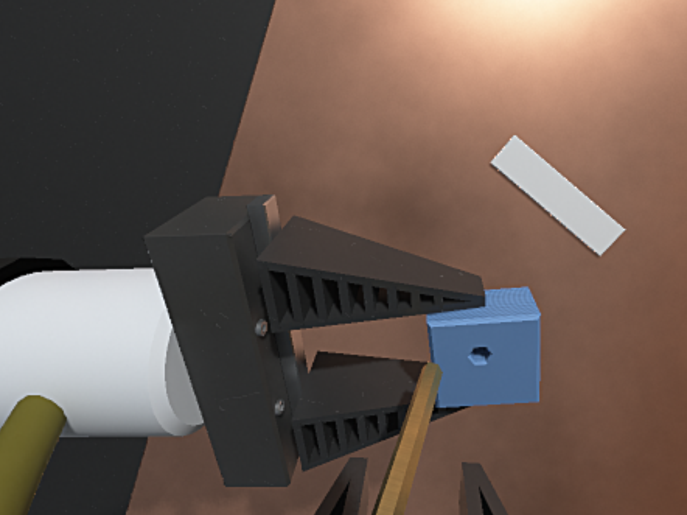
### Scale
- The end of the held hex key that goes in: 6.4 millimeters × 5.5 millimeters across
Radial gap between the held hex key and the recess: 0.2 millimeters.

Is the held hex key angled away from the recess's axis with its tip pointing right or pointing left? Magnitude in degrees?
Right, 13°

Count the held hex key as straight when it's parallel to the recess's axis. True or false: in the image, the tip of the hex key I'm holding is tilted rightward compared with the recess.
True

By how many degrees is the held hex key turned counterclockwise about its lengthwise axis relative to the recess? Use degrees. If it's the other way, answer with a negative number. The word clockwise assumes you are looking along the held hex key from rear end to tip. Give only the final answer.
-7

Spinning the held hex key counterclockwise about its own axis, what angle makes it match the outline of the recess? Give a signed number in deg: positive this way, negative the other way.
7

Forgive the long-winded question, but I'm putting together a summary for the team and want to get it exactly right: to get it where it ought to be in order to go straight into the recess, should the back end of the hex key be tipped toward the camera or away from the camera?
Away

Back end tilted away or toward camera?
toward

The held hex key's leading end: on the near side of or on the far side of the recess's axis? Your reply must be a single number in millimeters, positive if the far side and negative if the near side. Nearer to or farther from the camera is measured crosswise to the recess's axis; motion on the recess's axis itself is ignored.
-2.5

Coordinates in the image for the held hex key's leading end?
(432, 369)

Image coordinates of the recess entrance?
(480, 356)

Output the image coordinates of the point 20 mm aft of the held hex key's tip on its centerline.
(416, 423)

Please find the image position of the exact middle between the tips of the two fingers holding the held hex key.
(414, 480)

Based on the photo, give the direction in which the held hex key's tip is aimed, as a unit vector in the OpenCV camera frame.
[0.26, -0.28, 0.92]

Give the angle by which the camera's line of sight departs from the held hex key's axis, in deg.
42°

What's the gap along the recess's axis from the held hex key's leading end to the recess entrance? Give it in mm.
6.6 mm

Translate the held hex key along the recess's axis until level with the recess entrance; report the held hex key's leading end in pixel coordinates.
(432, 353)

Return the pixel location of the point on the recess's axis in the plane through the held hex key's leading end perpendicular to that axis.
(483, 371)
